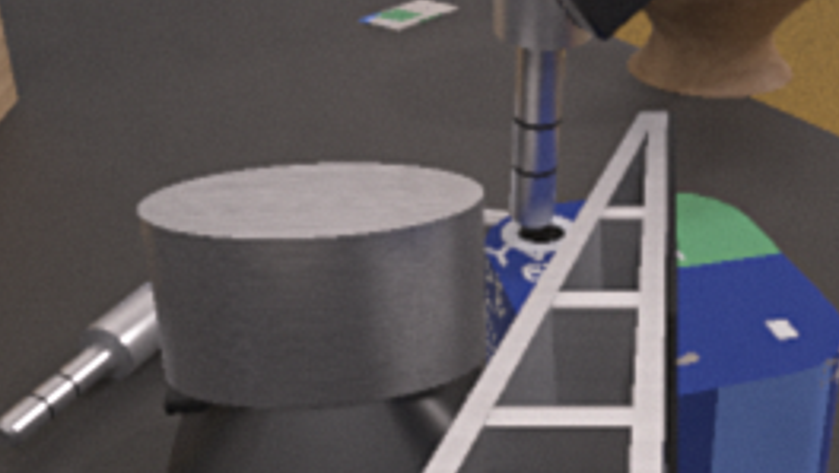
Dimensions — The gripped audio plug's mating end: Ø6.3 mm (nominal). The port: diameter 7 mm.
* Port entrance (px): (541, 233)
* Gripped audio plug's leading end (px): (531, 220)
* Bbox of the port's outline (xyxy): [517, 222, 565, 244]
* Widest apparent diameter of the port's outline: 48 px
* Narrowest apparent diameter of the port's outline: 22 px
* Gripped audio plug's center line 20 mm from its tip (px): (538, 97)
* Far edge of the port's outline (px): (541, 222)
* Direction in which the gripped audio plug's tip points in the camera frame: [-0.11, 0.84, 0.52]
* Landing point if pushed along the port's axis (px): (531, 228)
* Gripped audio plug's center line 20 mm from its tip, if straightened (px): (531, 90)

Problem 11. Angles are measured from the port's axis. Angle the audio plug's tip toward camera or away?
toward

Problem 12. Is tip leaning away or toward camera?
away

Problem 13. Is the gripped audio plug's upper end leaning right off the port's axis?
Yes

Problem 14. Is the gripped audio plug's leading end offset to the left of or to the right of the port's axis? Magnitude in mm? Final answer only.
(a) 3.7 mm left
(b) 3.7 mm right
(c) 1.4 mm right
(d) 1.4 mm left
d

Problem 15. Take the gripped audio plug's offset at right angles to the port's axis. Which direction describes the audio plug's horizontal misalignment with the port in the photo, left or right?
Left

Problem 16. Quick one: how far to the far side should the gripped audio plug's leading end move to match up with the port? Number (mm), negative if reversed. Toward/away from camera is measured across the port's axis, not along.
-1.5
